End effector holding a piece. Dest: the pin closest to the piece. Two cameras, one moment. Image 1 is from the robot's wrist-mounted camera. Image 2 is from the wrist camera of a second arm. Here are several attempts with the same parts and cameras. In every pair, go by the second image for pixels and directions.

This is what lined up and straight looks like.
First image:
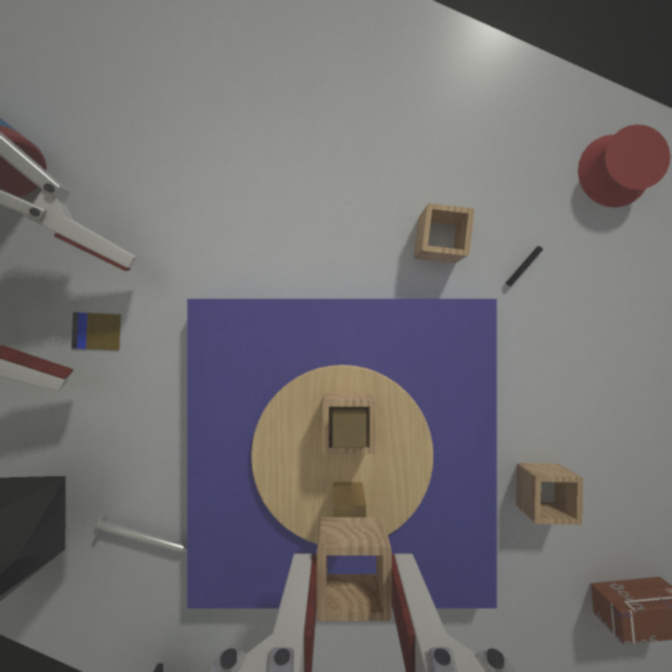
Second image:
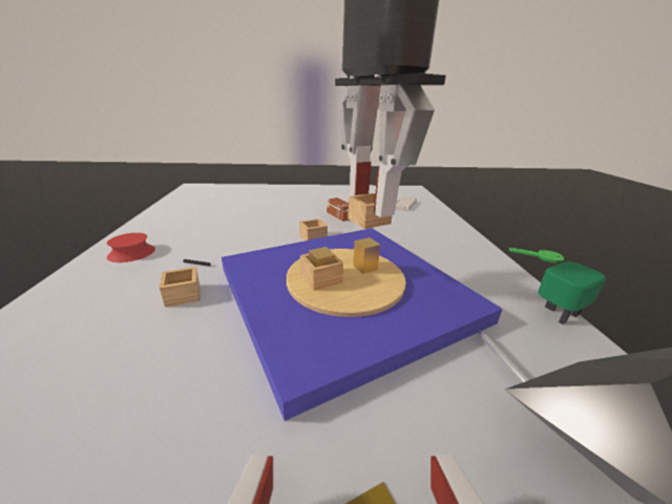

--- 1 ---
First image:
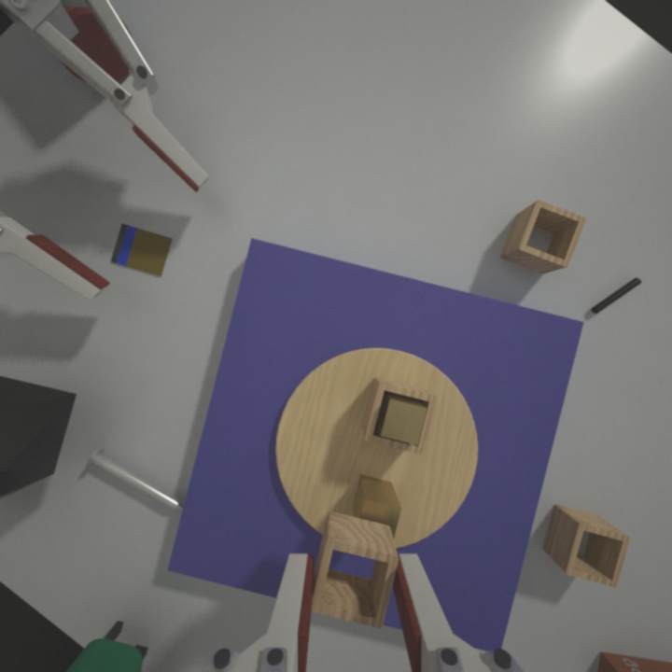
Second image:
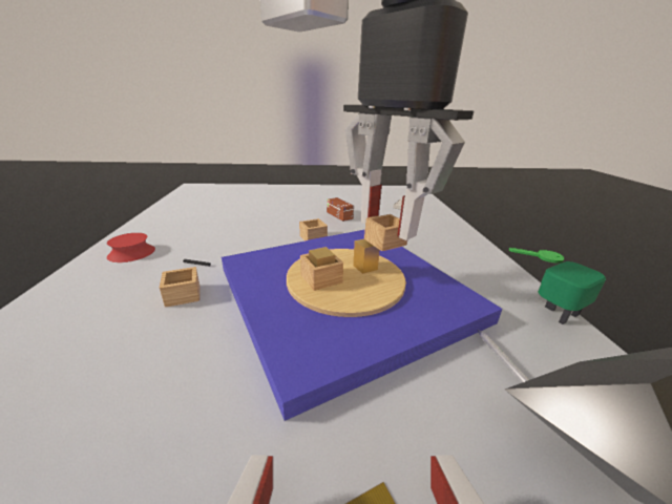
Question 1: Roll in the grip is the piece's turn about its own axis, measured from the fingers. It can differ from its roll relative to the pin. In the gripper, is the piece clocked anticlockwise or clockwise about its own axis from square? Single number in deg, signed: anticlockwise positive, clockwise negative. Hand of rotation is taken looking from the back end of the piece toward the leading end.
-13.1
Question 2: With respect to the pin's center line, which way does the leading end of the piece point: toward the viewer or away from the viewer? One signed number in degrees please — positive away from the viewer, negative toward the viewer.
+0.5
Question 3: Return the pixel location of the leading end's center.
(385, 241)
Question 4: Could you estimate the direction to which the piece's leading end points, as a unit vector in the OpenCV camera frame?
[-0.04, 0.89, 0.46]

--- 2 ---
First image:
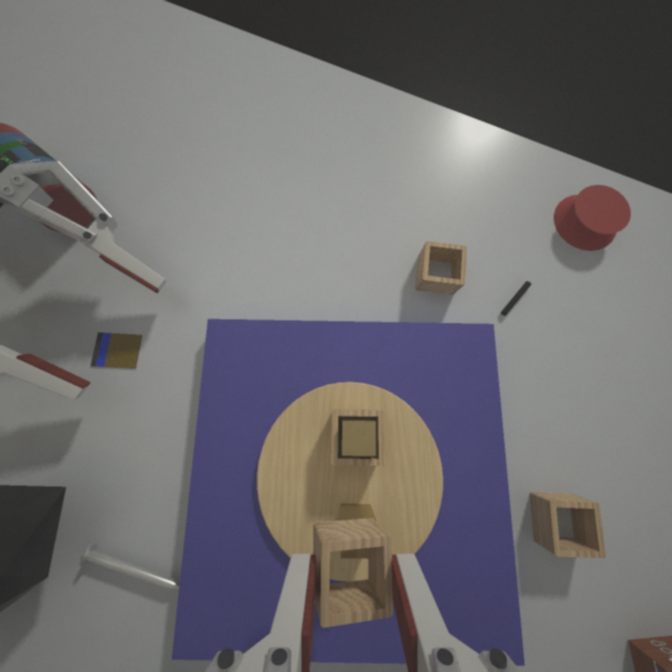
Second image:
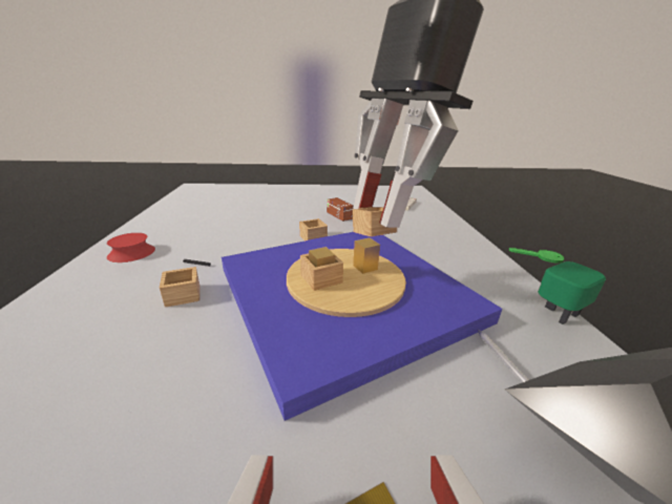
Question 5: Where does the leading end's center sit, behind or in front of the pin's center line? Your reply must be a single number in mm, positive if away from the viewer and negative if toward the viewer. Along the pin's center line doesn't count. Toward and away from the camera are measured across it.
-5
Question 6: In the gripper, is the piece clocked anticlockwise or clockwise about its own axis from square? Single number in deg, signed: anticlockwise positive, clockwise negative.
-0.3
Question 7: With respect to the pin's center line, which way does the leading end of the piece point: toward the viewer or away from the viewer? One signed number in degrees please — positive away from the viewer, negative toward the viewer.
-11.7
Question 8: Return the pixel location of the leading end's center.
(374, 232)
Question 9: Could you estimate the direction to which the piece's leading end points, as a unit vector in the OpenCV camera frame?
[0.04, 0.97, 0.26]
